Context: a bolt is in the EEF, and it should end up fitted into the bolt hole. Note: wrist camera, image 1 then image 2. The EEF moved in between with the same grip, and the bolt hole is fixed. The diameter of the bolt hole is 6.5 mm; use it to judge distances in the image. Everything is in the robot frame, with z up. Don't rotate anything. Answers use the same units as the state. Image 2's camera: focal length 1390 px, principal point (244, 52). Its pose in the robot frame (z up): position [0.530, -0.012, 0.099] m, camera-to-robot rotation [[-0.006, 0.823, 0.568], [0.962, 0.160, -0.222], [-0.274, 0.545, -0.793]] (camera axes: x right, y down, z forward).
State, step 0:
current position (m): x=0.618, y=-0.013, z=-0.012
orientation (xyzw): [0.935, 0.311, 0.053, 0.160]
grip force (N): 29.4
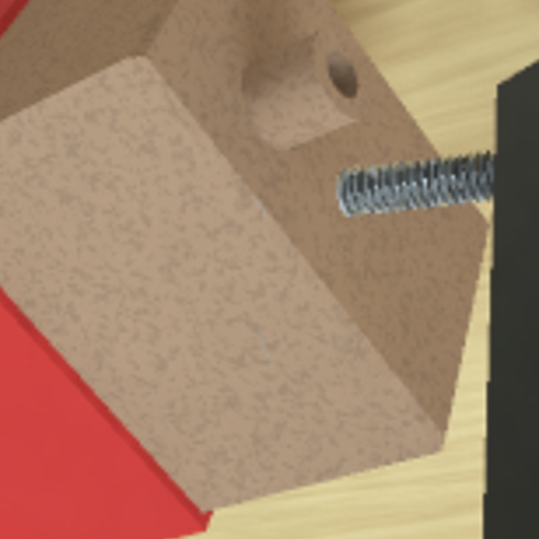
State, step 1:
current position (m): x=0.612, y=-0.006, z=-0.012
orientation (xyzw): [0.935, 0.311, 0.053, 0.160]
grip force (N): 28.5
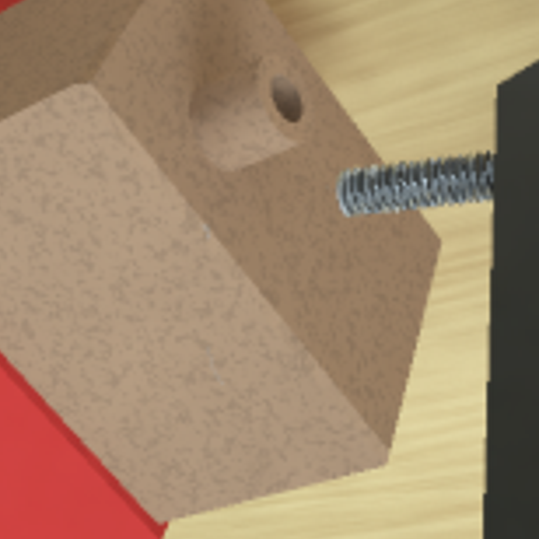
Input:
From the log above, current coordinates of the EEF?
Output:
x=0.612, y=-0.006, z=-0.012
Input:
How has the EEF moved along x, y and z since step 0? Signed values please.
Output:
x=-0.006, y=0.007, z=0.000
